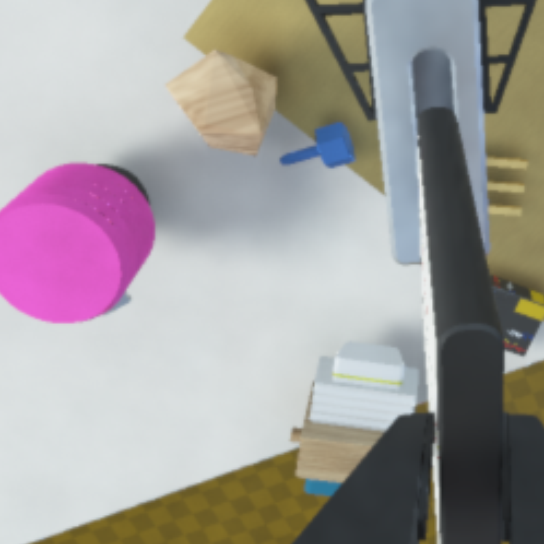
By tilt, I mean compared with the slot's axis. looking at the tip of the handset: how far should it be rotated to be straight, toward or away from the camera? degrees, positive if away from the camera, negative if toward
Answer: -2°
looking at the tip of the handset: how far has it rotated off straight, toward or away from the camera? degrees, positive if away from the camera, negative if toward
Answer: +2°
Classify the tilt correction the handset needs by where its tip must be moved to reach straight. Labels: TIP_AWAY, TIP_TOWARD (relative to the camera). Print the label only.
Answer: TIP_TOWARD
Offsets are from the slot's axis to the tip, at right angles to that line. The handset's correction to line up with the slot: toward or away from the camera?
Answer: Toward
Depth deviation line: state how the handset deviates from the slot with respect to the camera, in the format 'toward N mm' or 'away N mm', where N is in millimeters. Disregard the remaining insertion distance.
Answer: away 5 mm
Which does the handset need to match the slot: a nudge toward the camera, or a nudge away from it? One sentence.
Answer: It needs a nudge toward the camera.
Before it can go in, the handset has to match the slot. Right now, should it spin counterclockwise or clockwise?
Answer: counterclockwise
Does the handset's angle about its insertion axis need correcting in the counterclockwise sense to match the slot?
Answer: Yes.
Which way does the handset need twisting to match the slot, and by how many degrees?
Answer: Counterclockwise, 3°
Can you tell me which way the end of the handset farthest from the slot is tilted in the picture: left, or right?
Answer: Right
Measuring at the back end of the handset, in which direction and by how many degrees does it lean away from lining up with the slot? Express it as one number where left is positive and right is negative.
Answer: -2°
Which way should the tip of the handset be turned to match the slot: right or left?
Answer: Right
